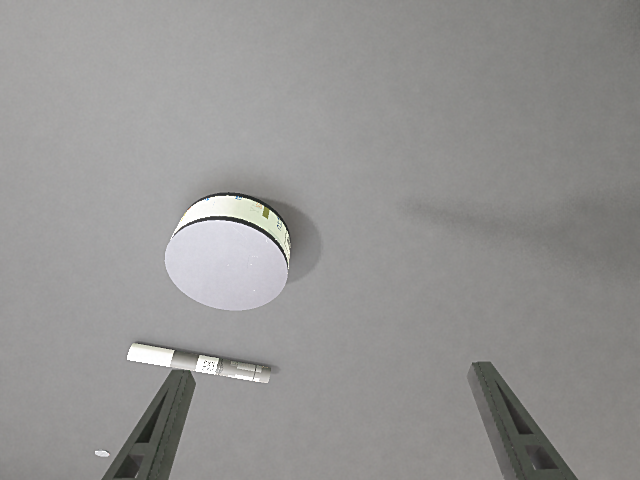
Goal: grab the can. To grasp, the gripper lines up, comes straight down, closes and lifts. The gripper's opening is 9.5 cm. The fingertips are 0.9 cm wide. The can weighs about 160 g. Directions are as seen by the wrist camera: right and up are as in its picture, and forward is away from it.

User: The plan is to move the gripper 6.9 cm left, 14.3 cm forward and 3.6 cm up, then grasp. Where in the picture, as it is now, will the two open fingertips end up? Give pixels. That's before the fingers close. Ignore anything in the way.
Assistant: (170, 254) and (296, 250)

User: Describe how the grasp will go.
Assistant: It's held firmly, and lifts cleanly.

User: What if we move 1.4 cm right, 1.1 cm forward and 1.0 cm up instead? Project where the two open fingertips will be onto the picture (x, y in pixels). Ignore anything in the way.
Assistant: (242, 339) and (493, 332)

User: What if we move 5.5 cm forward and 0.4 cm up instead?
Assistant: (232, 326) and (422, 321)
